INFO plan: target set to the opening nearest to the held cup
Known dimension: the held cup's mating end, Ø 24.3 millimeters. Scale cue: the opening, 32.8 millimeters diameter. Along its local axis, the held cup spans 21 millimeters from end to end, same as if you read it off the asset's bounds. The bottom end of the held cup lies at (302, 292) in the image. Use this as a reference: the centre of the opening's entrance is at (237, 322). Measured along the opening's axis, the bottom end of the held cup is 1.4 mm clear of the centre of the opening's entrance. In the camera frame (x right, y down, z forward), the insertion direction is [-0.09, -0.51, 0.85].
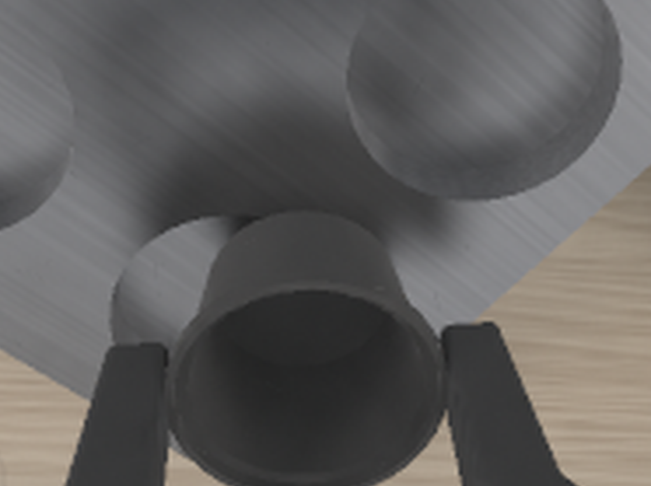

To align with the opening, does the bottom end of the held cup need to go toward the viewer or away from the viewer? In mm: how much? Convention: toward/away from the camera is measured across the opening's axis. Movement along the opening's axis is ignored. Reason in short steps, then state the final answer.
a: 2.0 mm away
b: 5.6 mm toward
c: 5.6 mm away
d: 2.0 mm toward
Leading end at (302, 292), opening at (237, 322)
Gap along the axis ≈ 1.4 mm
Pushed straight in, it lands at (302, 286)
Its miss has a component of 35.0 px toward the viewer
Scale that way ≈ 6.29 px/mm
Offset = 35.0 / 6.29 = 5.6 mm
Answer: c
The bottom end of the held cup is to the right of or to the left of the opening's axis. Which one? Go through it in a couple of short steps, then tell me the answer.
Leading end at (302, 292), opening at (237, 322)
Gap along the axis ≈ 1.4 mm
Pushed straight in, it lands at (302, 286)
Its miss has a component of 65.2 px to the right
Scale that way ≈ 7.75 px/mm
Offset = 65.2 / 7.75 = 8.4 mm
Answer: Right
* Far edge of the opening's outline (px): (240, 417)
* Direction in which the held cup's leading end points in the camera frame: [-0.09, -0.51, 0.85]
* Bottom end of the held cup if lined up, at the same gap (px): (237, 328)
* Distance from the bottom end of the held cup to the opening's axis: 10.1 mm
